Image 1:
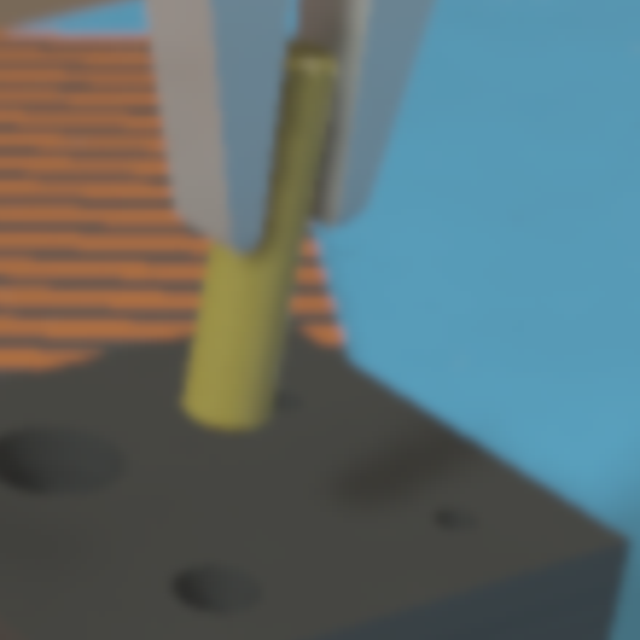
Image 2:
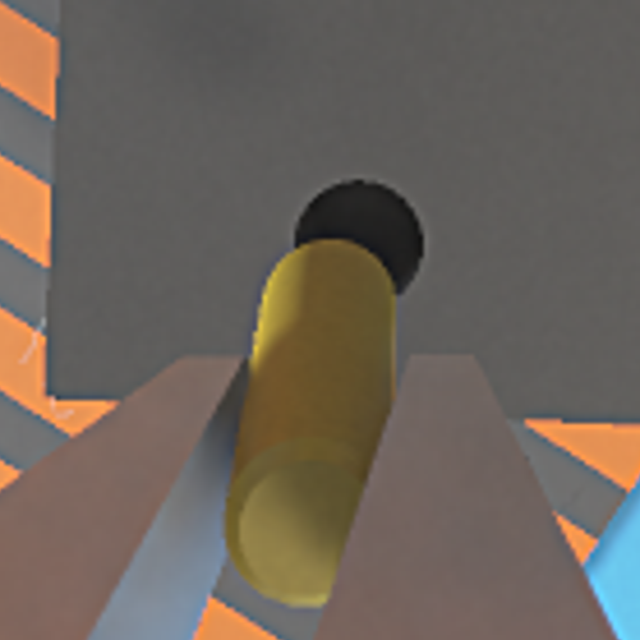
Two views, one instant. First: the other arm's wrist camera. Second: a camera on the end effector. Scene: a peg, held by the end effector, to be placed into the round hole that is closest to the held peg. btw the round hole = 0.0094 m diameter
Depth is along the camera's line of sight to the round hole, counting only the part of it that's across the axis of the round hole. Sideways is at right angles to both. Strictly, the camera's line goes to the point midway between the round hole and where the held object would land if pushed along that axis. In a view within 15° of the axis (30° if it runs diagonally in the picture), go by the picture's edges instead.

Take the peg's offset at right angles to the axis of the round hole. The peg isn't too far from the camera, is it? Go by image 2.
No, it isn't.

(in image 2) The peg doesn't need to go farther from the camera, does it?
Yes, it does.

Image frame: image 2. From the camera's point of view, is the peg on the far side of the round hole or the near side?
The near side

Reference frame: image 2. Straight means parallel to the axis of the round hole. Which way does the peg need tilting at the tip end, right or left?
Right

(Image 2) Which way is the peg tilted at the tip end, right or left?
Left

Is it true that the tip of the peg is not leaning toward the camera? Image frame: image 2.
Yes

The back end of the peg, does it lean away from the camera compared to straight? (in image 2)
No
